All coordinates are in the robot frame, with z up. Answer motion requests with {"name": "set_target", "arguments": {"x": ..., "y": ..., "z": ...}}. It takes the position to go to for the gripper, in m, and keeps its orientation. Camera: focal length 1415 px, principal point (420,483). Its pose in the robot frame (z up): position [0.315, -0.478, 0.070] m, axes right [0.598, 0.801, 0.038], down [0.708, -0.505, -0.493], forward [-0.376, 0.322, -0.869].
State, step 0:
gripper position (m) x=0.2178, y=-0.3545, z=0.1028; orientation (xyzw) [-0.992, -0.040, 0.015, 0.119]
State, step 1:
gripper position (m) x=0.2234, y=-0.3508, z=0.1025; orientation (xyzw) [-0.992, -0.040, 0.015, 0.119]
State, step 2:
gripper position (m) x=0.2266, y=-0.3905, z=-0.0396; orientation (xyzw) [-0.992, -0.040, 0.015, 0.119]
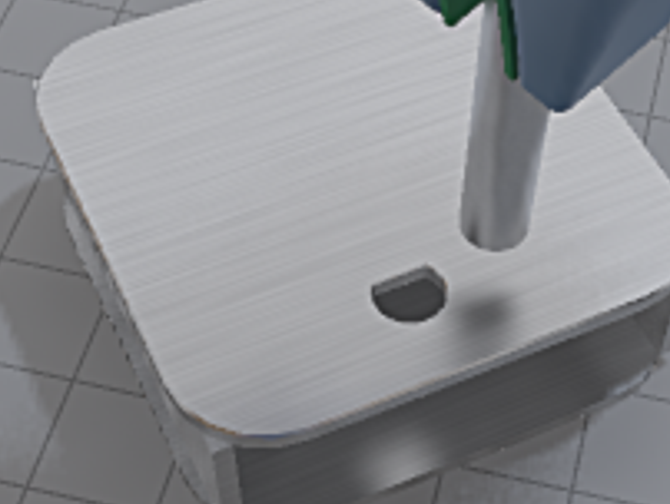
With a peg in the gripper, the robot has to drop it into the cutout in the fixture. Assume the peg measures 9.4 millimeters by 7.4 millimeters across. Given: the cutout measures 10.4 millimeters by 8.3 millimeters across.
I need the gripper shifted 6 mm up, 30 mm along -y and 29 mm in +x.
{"name": "set_target", "arguments": {"x": 0.2556, "y": -0.4205, "z": -0.0336}}

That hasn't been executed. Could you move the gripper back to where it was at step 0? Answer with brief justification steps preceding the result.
Now at x=0.2266, y=-0.3905, z=-0.0396
Move by x=-0.0088, y=0.0360, z=0.1424
x: 0.2266 - 0.0088 = 0.2178
y: -0.3905 + 0.0360 = -0.3545
z: -0.0396 + 0.1424 = 0.1028
Answer: {"name": "set_target", "arguments": {"x": 0.2178, "y": -0.3545, "z": 0.1028}}

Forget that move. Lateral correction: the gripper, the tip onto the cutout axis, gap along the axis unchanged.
{"name": "set_target", "arguments": {"x": 0.2237, "y": -0.4020, "z": -0.0396}}
